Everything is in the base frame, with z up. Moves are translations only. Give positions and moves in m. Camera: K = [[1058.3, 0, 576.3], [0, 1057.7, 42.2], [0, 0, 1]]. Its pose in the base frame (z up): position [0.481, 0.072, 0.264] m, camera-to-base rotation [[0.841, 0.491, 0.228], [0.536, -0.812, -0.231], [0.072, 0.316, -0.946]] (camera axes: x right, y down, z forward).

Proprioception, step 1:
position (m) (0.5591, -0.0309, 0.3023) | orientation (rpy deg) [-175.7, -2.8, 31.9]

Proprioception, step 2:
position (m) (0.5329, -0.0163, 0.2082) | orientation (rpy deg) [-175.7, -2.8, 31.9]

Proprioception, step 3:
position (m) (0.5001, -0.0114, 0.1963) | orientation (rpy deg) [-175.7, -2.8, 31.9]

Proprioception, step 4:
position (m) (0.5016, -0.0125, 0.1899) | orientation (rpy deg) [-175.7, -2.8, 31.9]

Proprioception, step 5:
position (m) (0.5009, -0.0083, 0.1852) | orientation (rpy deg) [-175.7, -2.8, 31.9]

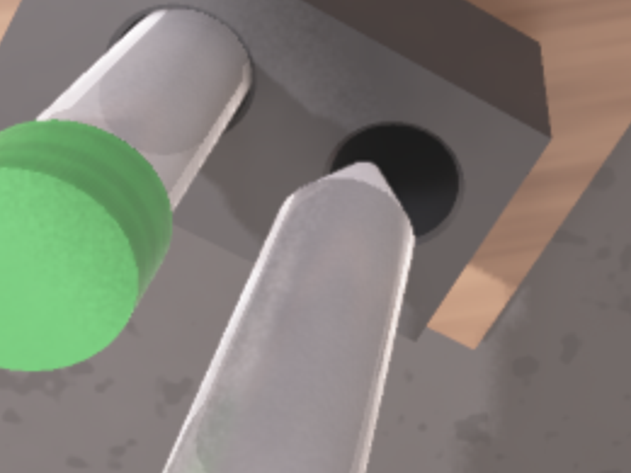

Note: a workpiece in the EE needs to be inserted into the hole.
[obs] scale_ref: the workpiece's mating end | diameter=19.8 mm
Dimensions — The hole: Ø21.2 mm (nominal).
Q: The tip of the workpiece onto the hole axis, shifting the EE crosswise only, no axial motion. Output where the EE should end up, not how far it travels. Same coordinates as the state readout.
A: (0.5064, -0.0095, 0.1852)
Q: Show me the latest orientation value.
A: [-175.7, -2.8, 31.9]
